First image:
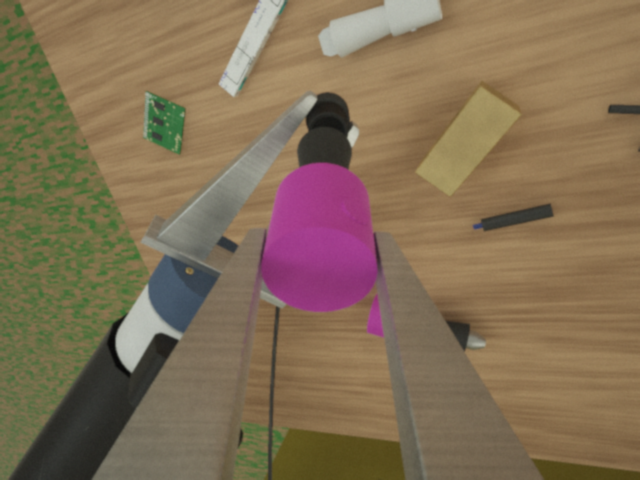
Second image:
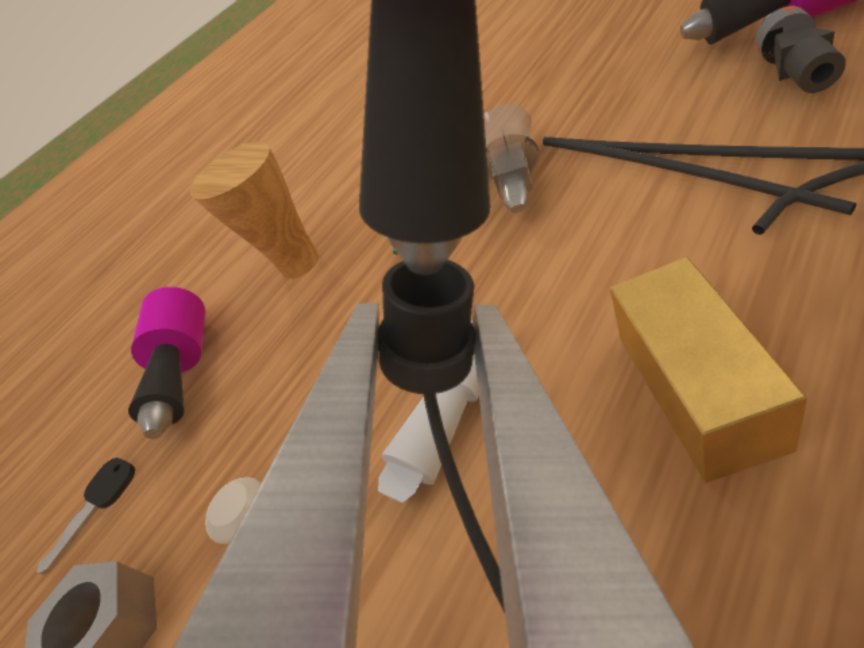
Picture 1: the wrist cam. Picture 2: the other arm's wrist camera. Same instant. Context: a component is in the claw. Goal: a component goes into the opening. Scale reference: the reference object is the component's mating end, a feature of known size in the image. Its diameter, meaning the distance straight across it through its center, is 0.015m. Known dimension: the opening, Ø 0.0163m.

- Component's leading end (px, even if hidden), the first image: (325, 139)
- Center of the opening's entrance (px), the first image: (328, 132)
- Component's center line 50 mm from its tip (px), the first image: (322, 197)
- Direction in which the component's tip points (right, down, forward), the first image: [0.02, -0.62, 0.78]
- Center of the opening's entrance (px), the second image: (428, 282)
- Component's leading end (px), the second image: (425, 262)
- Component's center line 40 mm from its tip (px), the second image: (423, 57)
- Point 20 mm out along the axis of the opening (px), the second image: (431, 200)
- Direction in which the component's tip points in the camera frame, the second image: [-0.01, 0.72, 0.69]
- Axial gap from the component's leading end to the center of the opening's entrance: 6.3 mm
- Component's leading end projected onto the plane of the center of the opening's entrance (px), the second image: (424, 286)
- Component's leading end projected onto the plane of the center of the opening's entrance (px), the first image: (325, 133)

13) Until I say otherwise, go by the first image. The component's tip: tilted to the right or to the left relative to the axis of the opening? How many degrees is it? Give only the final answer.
Right, 2 degrees

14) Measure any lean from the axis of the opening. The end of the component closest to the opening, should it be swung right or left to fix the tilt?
It should be swung left.

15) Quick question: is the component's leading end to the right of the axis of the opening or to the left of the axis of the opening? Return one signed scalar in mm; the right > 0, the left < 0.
-1.6

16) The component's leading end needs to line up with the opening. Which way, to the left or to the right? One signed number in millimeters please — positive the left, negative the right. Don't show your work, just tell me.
-1.6

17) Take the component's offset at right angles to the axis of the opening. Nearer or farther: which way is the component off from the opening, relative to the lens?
Farther

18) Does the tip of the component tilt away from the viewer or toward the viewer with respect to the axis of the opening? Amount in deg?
0 degrees

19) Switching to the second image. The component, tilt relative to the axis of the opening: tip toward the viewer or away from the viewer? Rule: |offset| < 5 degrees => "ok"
ok

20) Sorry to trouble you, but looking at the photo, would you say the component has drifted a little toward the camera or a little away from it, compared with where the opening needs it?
toward

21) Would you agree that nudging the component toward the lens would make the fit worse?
Yes
